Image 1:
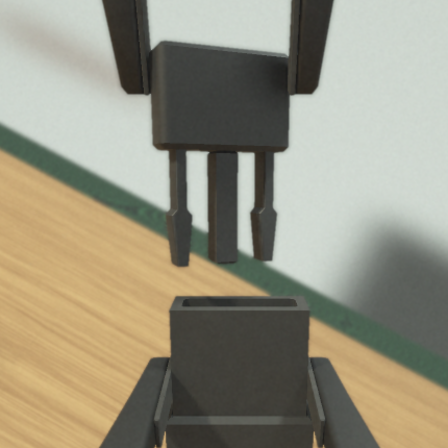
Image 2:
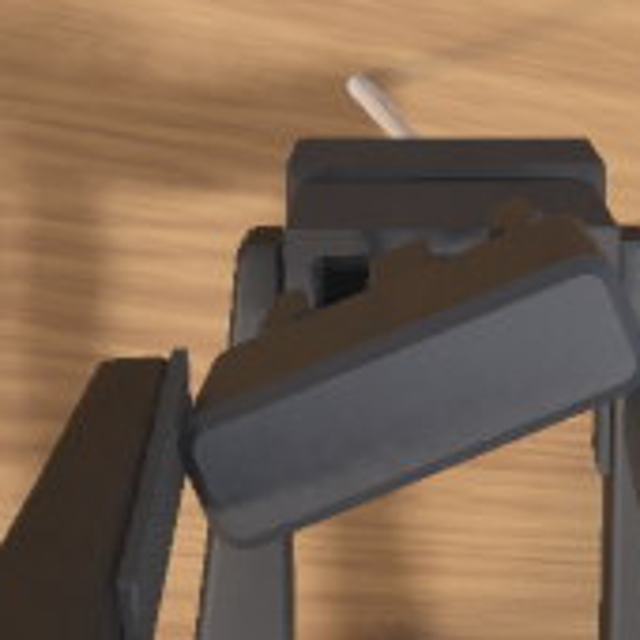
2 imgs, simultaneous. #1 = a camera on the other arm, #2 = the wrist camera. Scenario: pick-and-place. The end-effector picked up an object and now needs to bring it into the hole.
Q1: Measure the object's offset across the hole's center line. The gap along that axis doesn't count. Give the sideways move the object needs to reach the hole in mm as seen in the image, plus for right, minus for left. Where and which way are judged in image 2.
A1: +3.5 mm
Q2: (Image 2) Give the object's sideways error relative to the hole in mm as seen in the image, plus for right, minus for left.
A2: -3.5 mm
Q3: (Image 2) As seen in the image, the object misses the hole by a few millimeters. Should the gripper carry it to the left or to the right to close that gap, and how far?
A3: To the right, 3.5 mm
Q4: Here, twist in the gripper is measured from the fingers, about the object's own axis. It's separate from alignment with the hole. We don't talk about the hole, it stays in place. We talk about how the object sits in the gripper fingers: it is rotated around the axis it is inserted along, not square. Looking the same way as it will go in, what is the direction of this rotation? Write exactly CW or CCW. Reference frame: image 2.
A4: CCW
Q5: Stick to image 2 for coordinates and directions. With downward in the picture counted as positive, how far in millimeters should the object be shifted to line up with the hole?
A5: +2.8 mm
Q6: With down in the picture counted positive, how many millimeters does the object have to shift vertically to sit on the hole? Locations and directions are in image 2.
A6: 2.8 mm
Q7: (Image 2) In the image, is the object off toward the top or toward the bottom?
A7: Top
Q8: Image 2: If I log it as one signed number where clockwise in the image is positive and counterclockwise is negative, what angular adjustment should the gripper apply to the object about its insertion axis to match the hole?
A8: 22°
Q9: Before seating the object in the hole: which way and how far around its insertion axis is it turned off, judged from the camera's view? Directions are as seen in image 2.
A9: counterclockwise 22°
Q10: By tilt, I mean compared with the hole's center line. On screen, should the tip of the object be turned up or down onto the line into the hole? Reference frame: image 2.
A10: up
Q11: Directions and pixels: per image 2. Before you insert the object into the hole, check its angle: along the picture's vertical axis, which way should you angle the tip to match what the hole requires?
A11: Up
